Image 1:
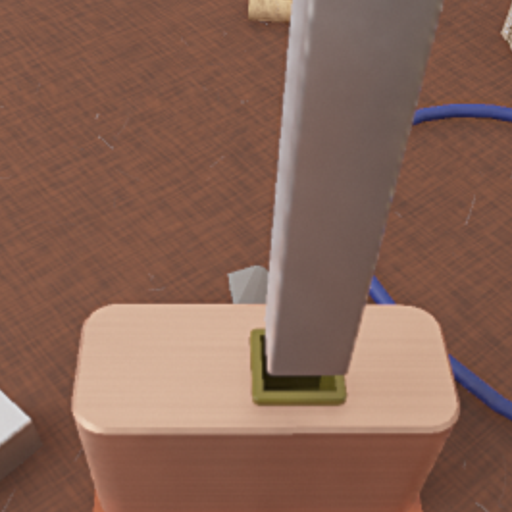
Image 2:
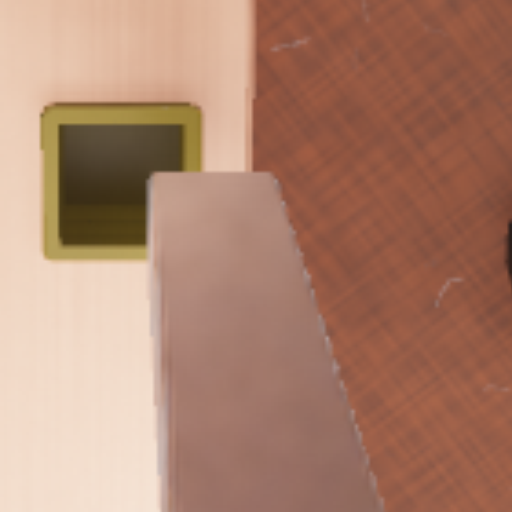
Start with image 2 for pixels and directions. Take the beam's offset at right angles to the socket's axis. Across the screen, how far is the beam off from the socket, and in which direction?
10.6 mm to the right
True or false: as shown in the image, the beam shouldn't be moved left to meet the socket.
False
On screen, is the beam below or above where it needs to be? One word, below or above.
below
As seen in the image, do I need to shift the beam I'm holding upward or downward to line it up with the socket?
upward
